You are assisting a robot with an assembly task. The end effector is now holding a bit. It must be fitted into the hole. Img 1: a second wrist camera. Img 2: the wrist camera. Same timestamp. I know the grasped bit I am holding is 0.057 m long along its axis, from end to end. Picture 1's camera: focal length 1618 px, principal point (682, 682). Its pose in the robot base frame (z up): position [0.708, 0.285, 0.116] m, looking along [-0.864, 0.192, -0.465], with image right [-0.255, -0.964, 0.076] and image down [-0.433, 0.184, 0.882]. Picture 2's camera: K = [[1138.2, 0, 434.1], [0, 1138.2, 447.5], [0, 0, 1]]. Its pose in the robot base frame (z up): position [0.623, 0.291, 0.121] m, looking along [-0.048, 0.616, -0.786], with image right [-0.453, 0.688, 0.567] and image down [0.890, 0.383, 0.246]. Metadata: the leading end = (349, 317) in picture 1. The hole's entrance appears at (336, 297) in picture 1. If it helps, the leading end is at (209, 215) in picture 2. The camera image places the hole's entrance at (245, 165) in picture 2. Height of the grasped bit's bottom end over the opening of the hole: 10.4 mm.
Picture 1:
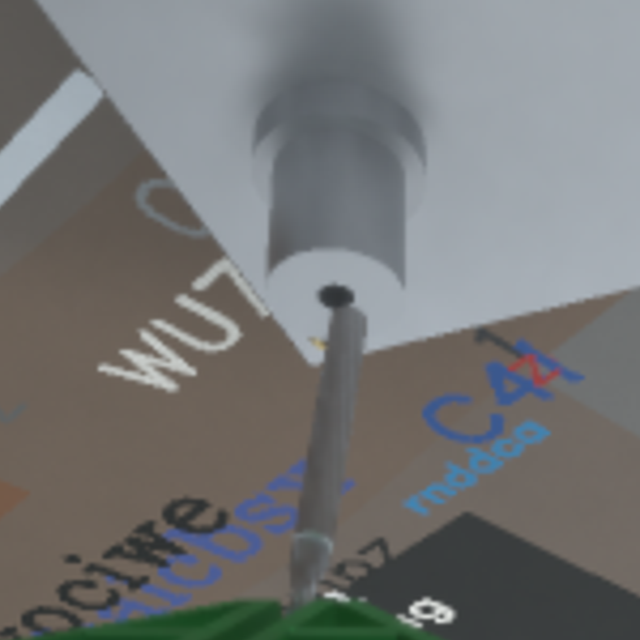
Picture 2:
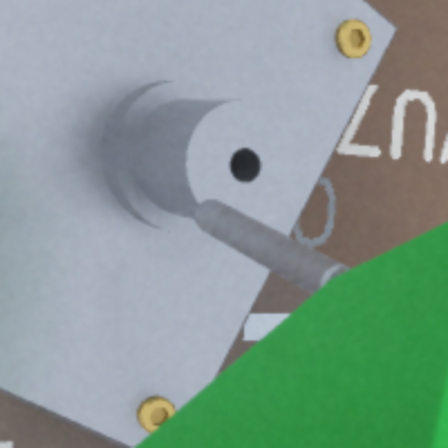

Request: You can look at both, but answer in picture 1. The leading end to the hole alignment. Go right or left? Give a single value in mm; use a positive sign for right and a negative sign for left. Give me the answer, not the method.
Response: -1.3
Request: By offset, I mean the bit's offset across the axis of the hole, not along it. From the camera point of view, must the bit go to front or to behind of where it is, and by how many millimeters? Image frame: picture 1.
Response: To behind, 9.5 mm
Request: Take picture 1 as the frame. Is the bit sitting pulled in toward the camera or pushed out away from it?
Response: Pulled in toward the camera, 9.5 mm.
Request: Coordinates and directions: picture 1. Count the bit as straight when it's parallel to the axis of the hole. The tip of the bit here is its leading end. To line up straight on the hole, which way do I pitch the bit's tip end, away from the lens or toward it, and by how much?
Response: Toward the lens, 5.0°
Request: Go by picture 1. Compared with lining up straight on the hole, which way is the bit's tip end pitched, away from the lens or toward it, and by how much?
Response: Away from the lens, 5.0°
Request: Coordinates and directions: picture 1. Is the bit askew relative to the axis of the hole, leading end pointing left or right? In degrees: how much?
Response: Right, 5.4°
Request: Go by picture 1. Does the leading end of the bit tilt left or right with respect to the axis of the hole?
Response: Right
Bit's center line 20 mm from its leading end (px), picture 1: (321, 492)
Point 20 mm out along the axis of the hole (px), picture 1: (330, 469)
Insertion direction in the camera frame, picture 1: [-0.08, -0.88, 0.46]
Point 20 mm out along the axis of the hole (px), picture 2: (342, 176)
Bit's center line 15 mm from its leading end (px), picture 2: (279, 253)
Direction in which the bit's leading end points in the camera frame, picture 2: [-0.54, -0.37, 0.76]
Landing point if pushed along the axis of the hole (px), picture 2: (167, 206)
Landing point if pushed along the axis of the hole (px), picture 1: (352, 227)
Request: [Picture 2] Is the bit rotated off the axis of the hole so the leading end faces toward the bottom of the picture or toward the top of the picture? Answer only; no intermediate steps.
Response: Up
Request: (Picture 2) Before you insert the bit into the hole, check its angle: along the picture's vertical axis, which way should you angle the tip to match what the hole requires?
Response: Down
